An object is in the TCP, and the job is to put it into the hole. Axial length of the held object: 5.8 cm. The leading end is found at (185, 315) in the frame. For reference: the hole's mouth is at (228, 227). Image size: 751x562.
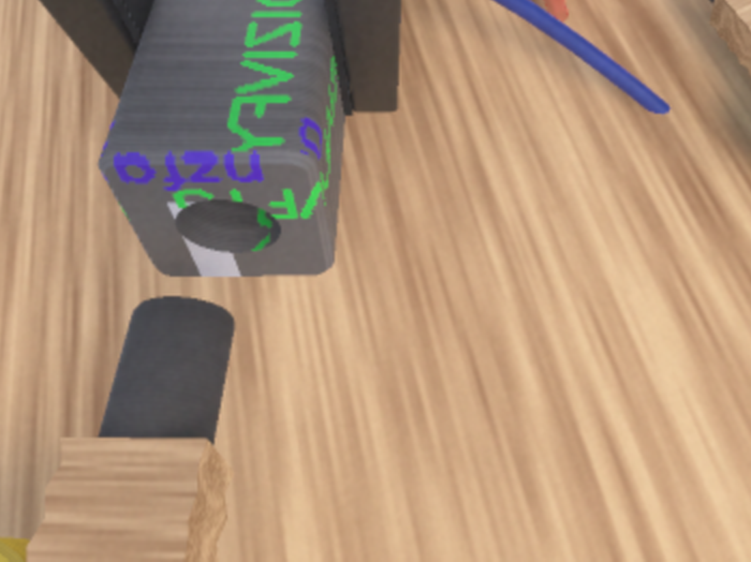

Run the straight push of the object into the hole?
Not yet. Swing the object's rear end 2° closer to the camera, pivoting on its leading end. Shift the object 2.7 mm right and 3.8 mm closer to the camera. Then slide it straight in.
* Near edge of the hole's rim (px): (234, 200)
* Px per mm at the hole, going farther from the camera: 4.3
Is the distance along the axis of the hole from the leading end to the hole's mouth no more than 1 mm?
No
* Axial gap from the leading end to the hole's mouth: 9.2 mm
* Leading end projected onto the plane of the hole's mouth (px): (201, 240)
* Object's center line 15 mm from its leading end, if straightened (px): (152, 468)
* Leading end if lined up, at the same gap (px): (213, 304)
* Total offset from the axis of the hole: 4.7 mm
